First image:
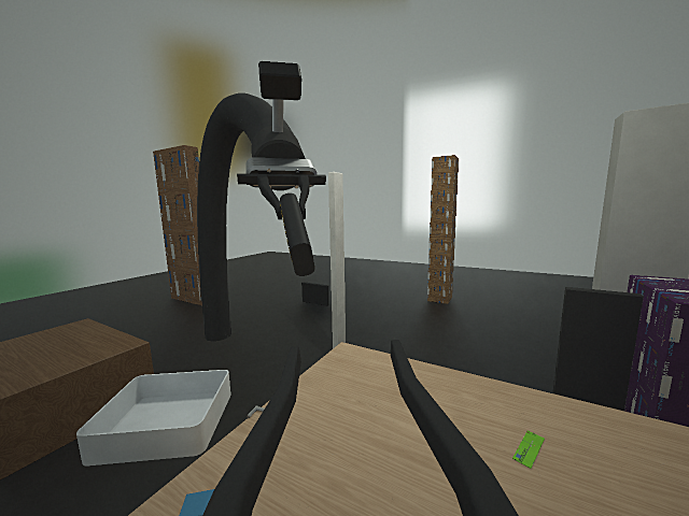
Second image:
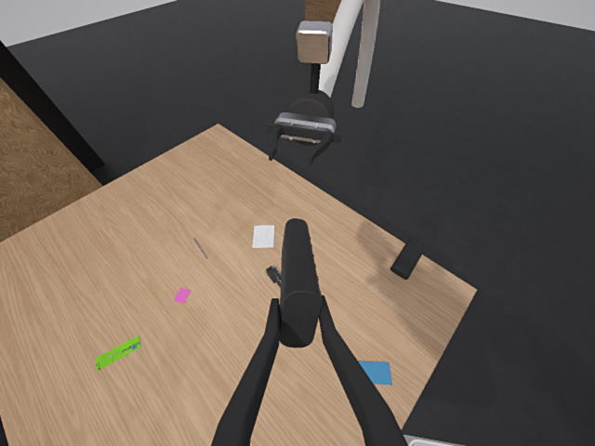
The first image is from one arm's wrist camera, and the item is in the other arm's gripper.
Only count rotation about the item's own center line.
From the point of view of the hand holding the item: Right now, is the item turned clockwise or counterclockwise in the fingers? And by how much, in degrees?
11° clockwise
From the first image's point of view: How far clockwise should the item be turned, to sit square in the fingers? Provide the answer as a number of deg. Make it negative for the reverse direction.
11
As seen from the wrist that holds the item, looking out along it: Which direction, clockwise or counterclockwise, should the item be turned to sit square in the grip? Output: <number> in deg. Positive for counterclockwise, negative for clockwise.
11
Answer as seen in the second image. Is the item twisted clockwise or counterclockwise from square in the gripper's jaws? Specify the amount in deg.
11° clockwise
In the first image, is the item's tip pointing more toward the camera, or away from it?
Toward
